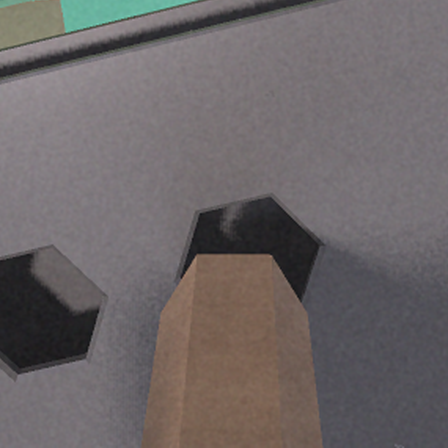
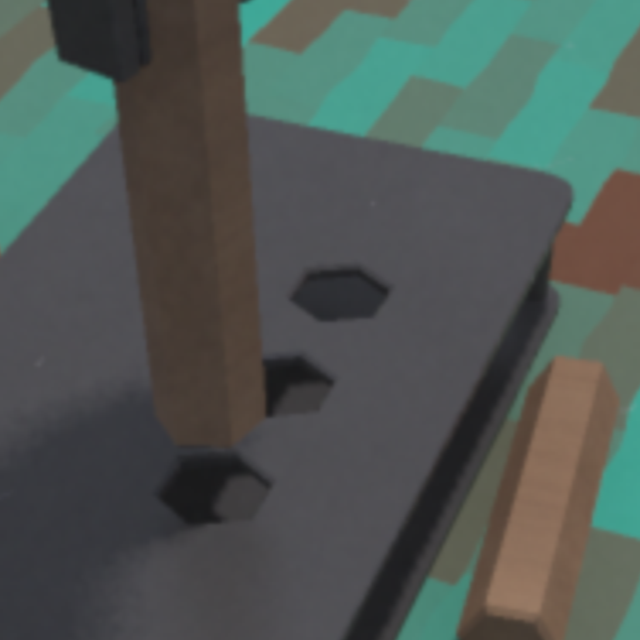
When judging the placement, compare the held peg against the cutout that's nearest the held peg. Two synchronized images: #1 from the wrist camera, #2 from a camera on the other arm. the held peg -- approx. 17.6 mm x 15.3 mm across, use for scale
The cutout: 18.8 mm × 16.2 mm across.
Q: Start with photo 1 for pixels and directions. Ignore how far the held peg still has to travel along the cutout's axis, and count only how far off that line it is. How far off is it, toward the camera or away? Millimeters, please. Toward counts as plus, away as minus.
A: -1 mm

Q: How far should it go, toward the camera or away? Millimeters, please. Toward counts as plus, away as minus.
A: +1 mm

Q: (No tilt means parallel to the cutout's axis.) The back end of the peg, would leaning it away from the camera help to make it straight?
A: No

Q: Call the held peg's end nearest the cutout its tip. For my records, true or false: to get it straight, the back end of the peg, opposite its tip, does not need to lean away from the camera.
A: True

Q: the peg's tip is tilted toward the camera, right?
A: yes

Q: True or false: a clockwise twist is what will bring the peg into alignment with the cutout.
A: False

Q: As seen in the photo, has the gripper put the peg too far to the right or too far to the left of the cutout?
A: It has put it too far to the left.

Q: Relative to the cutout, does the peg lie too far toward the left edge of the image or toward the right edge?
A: It lies too far toward the left edge.

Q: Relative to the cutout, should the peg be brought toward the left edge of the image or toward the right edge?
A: It should be brought toward the right edge.
